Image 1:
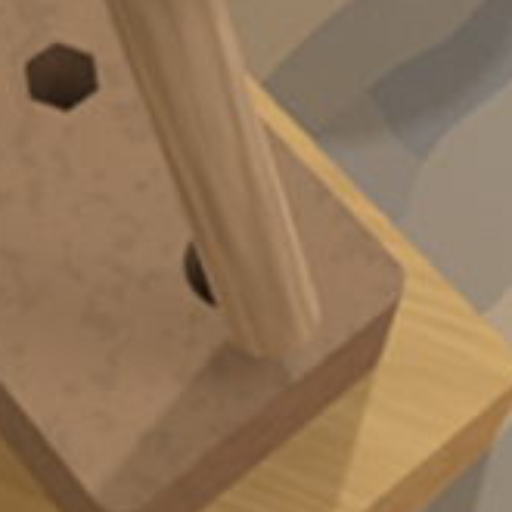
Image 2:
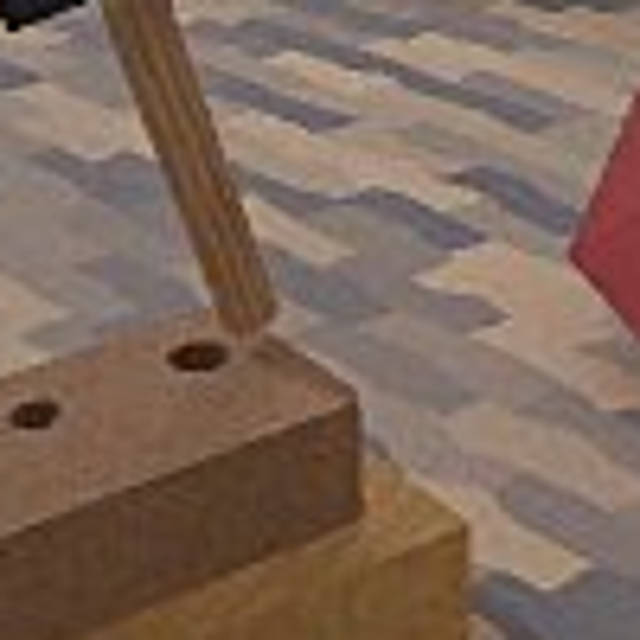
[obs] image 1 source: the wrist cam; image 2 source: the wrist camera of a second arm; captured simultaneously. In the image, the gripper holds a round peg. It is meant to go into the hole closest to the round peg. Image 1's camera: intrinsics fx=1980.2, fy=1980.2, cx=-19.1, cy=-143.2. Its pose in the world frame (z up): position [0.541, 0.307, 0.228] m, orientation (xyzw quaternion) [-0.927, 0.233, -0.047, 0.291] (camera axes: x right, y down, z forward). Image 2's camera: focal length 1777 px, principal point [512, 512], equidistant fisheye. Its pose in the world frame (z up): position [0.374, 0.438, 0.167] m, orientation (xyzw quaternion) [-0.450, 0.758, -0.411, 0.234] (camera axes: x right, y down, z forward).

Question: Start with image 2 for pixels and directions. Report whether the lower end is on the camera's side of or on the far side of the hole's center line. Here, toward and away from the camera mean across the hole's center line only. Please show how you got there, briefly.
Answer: Image 2: lower end at [249, 313], hole at [199, 356]
Image 1: lower end at [271, 316], hole at [230, 265]
Let g be the gap along the axis, d the offset away from image 2's camera, and s the offset to the right in image 2
s ≈ 7.7 mm
In image 2 it looks 5.5 mm out along the axis: 0.88 g + 0.47 d - 0.01 s = 5.5
In image 1 it looks 4.4 mm across the axis (right is positive): 0.94 d + 0.34 s = 4.4
Solving: g = 5.3 mm, d = 1.9 mm
Answer: far side
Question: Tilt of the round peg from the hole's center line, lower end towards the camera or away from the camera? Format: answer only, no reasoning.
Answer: away
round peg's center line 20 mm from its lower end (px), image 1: [229, 191]
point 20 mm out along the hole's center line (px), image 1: [243, 177]
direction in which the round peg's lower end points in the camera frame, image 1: [0.28, 0.69, 0.66]
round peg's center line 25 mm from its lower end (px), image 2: [199, 178]
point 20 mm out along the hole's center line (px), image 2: [189, 230]
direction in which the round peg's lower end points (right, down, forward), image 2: [0.18, 0.66, 0.73]
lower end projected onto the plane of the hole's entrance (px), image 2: [251, 346]
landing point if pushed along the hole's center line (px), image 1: [267, 337]
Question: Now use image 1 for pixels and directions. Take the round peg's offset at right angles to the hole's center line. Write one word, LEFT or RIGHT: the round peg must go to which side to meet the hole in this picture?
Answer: LEFT
